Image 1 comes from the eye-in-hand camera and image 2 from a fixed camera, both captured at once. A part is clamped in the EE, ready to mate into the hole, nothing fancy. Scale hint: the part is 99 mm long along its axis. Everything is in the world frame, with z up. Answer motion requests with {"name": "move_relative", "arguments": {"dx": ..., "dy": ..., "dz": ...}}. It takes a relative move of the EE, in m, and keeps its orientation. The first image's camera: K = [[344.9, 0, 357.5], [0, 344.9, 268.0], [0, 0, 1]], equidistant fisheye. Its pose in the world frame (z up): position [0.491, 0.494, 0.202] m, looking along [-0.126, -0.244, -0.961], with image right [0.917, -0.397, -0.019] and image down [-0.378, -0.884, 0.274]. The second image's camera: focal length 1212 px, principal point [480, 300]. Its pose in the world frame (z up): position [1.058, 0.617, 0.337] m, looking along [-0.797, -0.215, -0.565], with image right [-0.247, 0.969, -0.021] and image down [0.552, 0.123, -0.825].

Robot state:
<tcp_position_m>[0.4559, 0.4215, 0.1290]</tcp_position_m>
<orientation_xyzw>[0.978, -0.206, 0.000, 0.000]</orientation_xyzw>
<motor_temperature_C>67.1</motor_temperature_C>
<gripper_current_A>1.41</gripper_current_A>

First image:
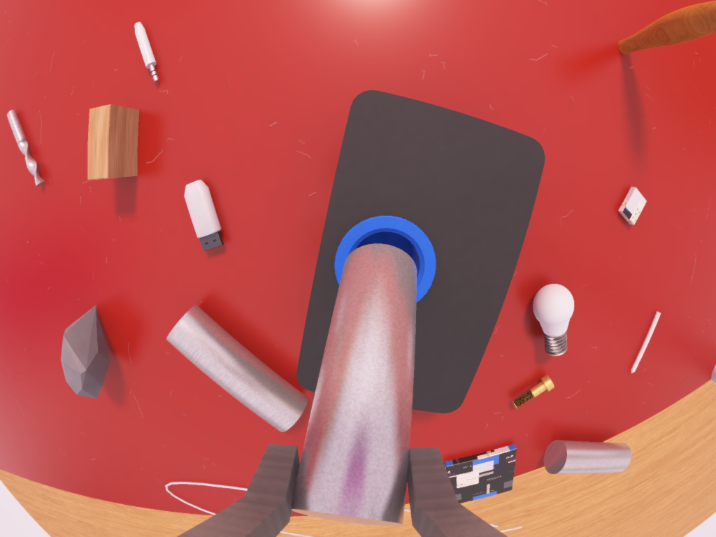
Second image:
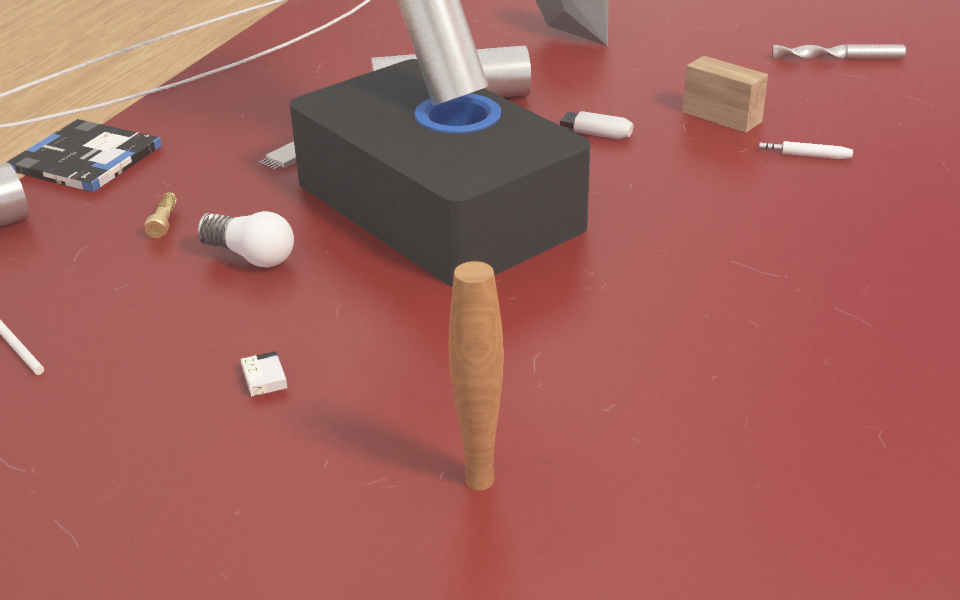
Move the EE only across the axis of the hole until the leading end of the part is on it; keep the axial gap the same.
{"name": "move_relative", "arguments": {"dx": 0.0026, "dy": -0.0012, "dz": 0.0000}}

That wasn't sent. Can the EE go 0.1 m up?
{"name": "move_relative", "arguments": {"dx": 0.0000, "dy": 0.0000, "dz": 0.1000}}
